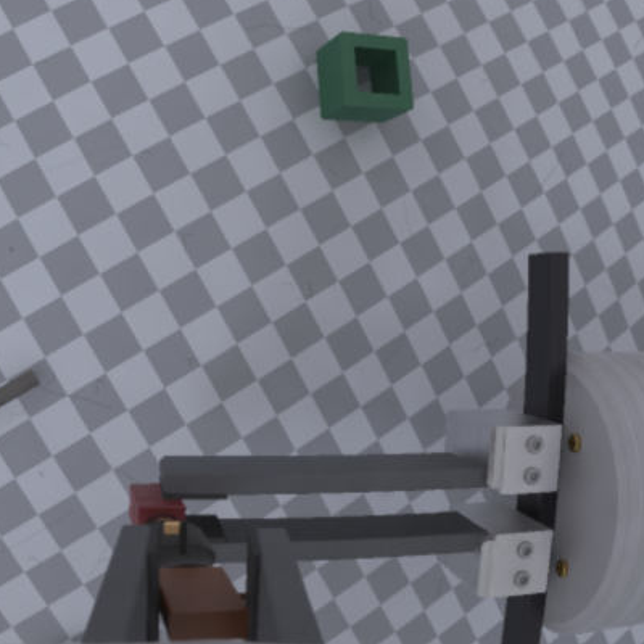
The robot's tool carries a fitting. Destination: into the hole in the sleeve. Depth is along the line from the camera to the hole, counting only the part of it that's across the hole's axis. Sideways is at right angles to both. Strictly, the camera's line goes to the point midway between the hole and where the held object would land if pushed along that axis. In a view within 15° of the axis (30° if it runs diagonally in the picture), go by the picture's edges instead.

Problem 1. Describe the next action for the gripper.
It's lined up and straight, so slide it straight in.
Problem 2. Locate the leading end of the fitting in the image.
(164, 528)
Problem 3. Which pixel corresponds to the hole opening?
(162, 526)
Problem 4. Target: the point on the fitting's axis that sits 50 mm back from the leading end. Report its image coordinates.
(202, 611)
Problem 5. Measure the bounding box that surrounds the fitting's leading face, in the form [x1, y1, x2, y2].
[149, 517, 179, 539]
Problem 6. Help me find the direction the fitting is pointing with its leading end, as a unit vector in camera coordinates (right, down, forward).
[-0.17, -0.03, 0.99]
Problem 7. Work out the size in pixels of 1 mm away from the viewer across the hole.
4.2
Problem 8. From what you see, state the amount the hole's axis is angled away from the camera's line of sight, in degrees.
18 deg
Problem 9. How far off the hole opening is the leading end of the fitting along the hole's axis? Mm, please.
2 mm
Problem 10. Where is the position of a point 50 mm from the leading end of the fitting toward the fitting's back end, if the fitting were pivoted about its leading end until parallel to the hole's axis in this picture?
(203, 611)
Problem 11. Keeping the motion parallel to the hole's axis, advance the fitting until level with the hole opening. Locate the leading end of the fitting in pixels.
(163, 525)
